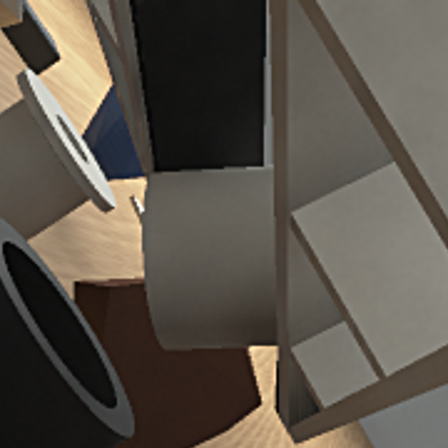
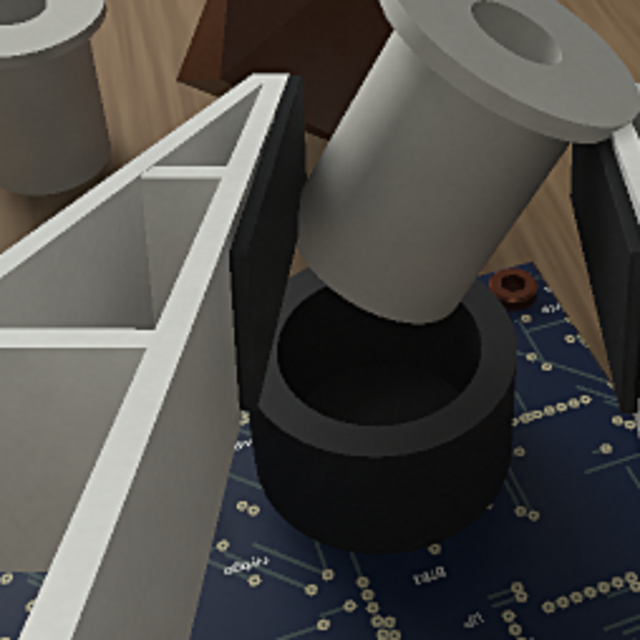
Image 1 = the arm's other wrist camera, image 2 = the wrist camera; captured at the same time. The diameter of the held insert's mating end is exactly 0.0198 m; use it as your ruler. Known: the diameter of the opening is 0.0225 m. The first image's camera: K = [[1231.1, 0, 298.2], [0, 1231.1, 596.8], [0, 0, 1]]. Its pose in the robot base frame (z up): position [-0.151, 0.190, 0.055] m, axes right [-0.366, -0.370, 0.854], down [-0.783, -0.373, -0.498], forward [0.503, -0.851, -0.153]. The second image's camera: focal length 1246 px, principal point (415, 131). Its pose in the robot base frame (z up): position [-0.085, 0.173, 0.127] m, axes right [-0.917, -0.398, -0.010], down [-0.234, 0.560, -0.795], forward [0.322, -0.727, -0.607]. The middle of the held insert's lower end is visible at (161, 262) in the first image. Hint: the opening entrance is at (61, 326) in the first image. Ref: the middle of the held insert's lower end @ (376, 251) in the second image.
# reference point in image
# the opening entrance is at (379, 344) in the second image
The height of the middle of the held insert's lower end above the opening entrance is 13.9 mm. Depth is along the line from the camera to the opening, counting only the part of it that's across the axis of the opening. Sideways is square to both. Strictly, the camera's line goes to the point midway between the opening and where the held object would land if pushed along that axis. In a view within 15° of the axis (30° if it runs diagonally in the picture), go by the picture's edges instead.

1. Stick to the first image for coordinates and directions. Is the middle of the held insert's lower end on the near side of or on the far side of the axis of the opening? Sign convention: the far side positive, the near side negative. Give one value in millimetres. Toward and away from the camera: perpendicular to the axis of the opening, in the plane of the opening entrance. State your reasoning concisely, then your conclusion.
The first image: leading end at (161, 262), opening at (61, 326)
The second image: leading end at (376, 251), opening at (379, 344)
Let g be the gap along the axis, d the offset away from the first image's camera, and s the offset downward in the first image
s ≈ 0.1 mm
In the first image it looks 13.6 mm out along the axis: 0.98 g + 0.2 d = 13.6
In the second image it looks 9.4 mm out along the axis: 0.68 g + 0.69 d + 0.26 s = 9.4
Solving: g = 13.9 mm, d = -0.1 mm
=> -0.1

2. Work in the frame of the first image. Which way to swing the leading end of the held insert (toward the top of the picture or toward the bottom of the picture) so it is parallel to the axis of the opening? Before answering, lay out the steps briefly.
Leading end at (161, 262)
10 mm back along its center line: (247, 258)
If it were straight, that would be at (234, 215)
The difference has a component of 42.8 px toward the bottom of the picture
At about 9.05 px/mm, that's 42.8 / 9.05 = 4.7 mm
Its back end leans asin(4.7 / 10) = 28° that way, so its leading end points toward the top of the picture
=> Down
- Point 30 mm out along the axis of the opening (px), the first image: (279, 185)
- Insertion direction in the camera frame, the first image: [-0.85, 0.50, 0.15]
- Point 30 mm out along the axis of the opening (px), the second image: (370, 126)
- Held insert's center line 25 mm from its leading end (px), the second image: (498, 61)
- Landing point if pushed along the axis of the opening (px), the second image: (380, 345)
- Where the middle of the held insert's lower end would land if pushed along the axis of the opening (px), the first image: (62, 327)
